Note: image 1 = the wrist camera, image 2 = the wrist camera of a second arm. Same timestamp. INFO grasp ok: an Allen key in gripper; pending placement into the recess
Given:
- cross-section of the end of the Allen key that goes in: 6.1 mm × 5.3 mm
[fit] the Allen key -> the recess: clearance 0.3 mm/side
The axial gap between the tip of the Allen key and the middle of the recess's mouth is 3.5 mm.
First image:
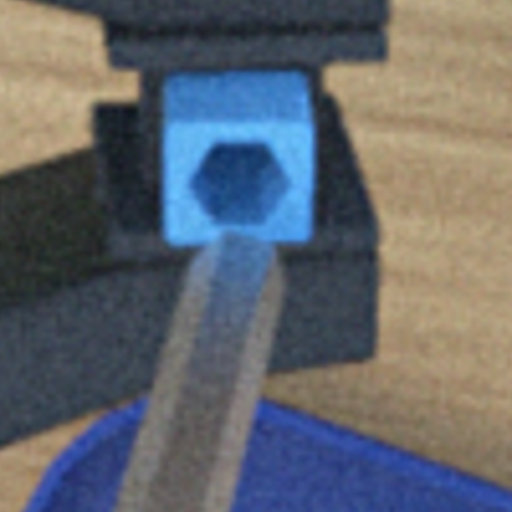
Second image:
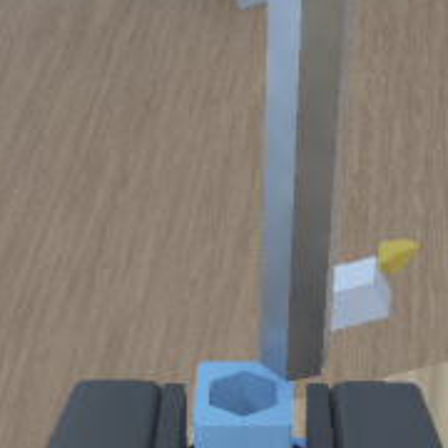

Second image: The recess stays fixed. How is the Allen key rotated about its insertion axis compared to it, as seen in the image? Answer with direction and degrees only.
clockwise 15 degrees
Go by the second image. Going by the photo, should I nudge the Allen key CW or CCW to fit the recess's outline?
Nudge it 15° CCW.
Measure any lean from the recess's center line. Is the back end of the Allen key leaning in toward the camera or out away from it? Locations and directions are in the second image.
toward
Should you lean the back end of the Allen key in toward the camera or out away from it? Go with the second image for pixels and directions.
away
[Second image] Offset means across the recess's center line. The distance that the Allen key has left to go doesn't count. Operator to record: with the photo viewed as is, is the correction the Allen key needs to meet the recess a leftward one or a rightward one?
Leftward
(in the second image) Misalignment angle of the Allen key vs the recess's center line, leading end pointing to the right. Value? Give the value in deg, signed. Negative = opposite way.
-1
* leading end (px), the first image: (240, 268)
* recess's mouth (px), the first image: (239, 183)
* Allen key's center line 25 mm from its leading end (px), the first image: (184, 469)
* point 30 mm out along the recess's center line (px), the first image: (264, 410)
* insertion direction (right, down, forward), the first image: [-0.01, -0.50, 0.87]
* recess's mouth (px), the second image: (243, 393)
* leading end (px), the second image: (294, 360)
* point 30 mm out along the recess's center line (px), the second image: (241, 66)
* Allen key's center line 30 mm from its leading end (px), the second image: (308, 55)
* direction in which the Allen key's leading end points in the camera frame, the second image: [-0.01, 0.73, 0.68]
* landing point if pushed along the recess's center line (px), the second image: (294, 393)
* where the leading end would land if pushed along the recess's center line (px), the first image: (238, 244)
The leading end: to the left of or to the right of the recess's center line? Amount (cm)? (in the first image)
left, 0.05 cm
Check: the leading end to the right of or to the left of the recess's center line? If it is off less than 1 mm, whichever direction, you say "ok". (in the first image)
ok
